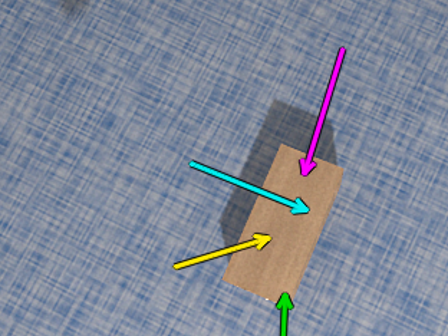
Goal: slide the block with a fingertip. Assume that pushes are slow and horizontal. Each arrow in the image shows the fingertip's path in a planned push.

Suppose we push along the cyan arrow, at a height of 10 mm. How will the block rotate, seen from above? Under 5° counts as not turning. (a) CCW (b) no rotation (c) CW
c
